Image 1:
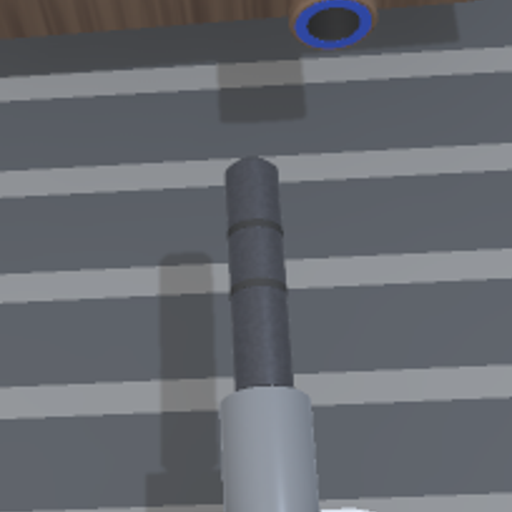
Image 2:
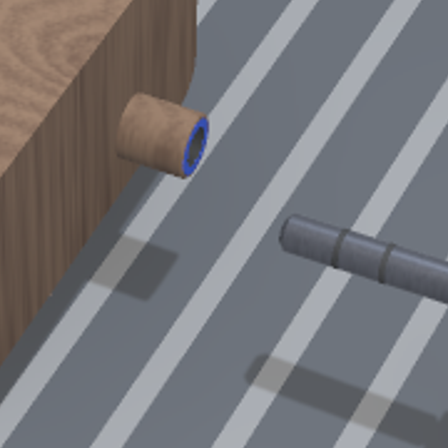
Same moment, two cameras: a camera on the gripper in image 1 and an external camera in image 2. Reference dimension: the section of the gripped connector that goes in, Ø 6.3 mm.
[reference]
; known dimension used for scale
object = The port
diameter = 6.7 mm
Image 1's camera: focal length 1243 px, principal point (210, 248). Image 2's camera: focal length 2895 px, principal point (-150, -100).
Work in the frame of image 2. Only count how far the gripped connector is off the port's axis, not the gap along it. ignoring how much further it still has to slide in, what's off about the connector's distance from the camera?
it's too close
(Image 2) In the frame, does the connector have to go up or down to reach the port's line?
It has to go up in the frame.
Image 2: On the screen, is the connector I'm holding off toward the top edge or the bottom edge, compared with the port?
bottom
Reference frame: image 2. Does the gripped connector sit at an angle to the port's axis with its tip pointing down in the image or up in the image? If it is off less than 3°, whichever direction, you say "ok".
ok
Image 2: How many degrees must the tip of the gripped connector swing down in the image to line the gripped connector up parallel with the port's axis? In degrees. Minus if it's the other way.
-1
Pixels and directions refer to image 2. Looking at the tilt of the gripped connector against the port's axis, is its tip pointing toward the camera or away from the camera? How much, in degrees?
Away, 1°
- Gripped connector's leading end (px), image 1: (251, 167)
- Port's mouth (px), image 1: (333, 24)
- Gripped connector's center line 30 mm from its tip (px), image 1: (265, 404)
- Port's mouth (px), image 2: (195, 146)
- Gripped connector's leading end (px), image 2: (284, 230)
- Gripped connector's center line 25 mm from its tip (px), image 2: (438, 279)
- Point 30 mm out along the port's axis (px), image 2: (372, 204)
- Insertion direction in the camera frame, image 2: [-0.87, -0.26, 0.42]
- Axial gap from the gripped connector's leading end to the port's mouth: 20.2 mm
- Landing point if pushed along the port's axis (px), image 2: (165, 190)
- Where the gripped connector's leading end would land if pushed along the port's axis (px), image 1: (242, 31)
